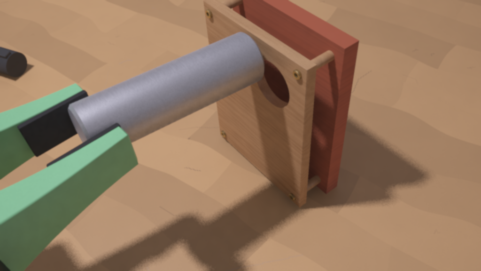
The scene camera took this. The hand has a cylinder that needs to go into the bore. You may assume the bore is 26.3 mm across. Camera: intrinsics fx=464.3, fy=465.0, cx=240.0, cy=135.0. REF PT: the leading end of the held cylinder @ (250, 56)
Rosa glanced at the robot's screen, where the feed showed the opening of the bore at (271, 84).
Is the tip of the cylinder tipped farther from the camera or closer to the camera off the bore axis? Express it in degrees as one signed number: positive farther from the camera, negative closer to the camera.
-1

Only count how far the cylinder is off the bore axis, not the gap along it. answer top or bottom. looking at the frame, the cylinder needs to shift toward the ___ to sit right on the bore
bottom

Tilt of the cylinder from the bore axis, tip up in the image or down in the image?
Down

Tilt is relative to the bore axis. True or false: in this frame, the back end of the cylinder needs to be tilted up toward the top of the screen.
False

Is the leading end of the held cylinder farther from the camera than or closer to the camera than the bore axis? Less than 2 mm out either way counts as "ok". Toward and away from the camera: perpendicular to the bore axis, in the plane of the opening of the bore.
Closer
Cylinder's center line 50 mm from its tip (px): (158, 98)
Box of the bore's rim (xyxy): [254, 59, 289, 107]
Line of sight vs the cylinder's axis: 62°
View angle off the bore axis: 60°
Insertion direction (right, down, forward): [0.79, -0.48, 0.39]
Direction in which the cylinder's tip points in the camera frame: [0.82, -0.43, 0.38]
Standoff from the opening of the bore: 4.6 mm
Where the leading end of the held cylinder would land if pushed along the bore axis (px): (257, 52)
